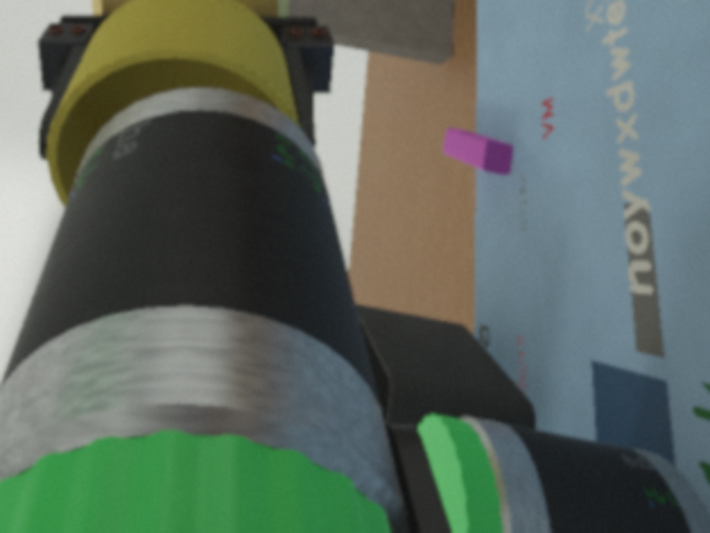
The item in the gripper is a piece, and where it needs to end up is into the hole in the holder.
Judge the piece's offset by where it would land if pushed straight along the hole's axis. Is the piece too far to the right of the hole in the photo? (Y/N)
Y

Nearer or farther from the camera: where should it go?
farther
